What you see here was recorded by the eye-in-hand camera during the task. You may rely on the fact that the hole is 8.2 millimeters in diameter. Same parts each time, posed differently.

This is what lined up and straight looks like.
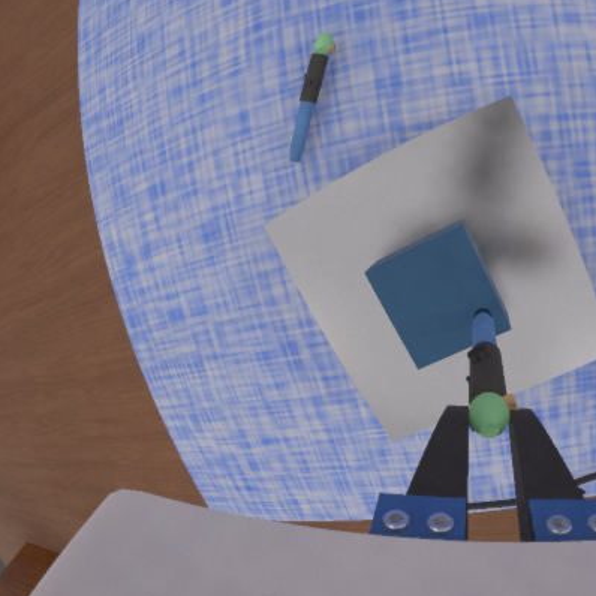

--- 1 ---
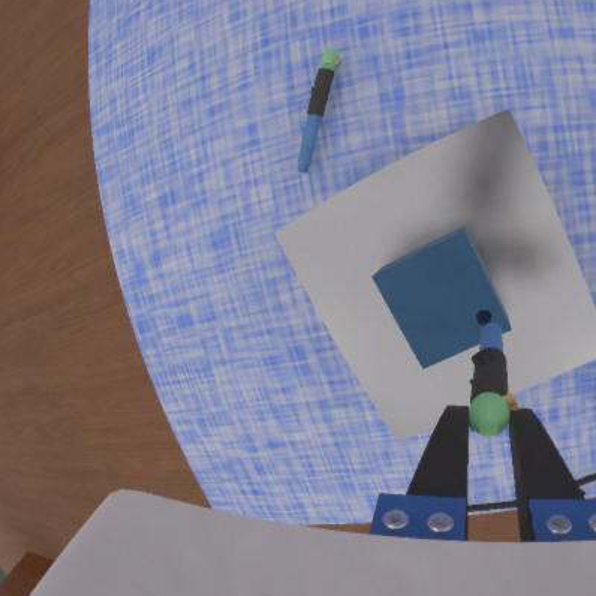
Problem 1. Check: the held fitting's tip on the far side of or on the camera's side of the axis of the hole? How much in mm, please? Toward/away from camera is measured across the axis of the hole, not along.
1.5 mm to the far side
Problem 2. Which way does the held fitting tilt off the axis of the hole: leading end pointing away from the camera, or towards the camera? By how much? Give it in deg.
2 degrees away
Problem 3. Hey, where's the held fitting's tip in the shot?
(491, 329)

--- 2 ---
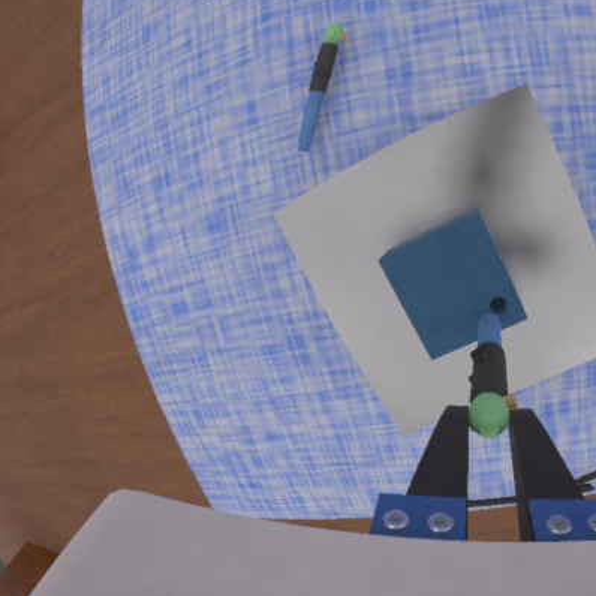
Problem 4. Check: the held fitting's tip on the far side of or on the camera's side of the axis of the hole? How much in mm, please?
5.4 mm to the far side
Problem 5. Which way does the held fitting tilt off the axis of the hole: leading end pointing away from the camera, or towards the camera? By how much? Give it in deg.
0 degrees
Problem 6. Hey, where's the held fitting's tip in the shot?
(489, 320)

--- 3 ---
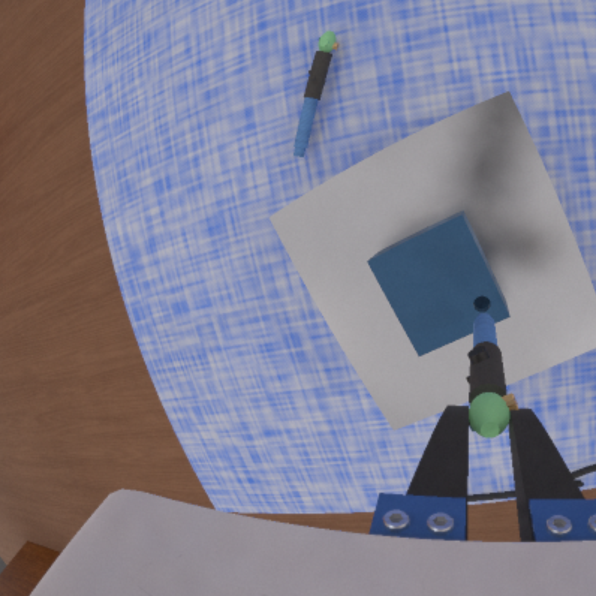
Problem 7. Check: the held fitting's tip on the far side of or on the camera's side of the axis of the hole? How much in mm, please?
4.0 mm to the far side
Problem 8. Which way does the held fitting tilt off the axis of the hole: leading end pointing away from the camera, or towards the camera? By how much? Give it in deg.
0 degrees
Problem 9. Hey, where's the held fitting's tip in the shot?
(483, 320)

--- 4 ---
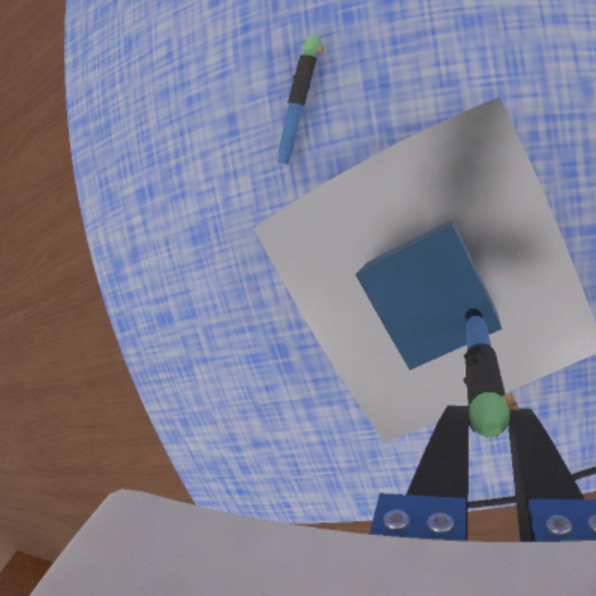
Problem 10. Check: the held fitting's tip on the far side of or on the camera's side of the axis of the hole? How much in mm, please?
1.1 mm to the far side
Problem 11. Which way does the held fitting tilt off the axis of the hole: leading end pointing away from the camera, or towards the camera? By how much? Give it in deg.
1 degree away
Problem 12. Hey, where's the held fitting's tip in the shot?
(475, 323)

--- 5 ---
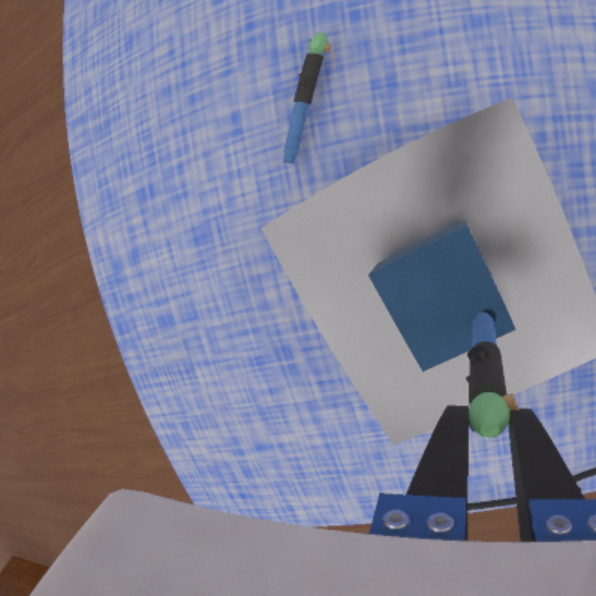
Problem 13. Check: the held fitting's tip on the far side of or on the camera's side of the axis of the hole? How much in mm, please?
1.3 mm to the camera's side
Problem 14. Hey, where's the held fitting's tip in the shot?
(483, 319)

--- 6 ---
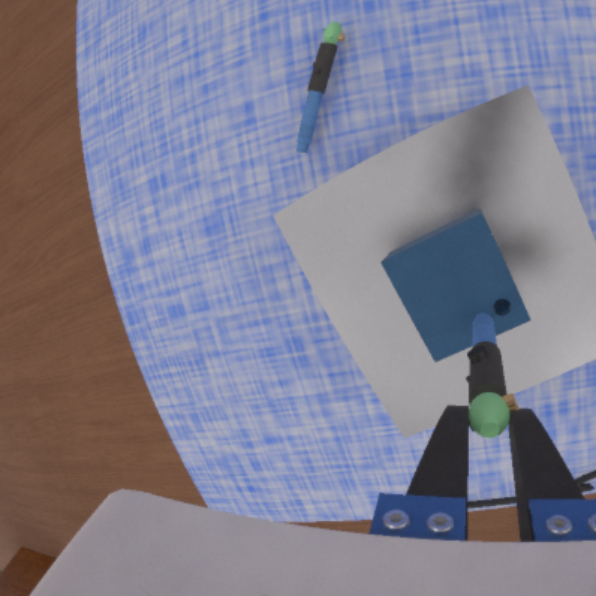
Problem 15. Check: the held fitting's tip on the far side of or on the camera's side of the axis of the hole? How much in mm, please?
3.4 mm to the far side
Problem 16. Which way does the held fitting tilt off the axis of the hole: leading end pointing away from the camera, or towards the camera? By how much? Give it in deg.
0 degrees
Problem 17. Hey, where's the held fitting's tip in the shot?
(483, 319)

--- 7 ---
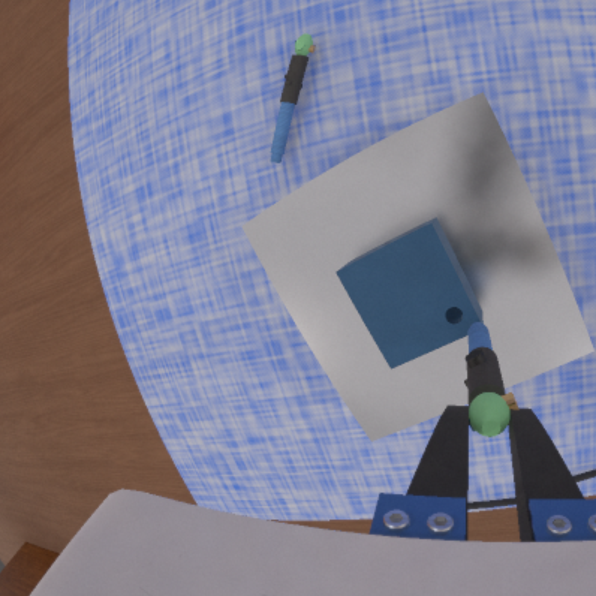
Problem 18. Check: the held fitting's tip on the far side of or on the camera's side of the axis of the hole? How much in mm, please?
5.2 mm to the far side
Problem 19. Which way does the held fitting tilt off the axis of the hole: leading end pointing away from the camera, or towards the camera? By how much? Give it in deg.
3 degrees away
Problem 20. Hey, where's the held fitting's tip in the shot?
(477, 329)
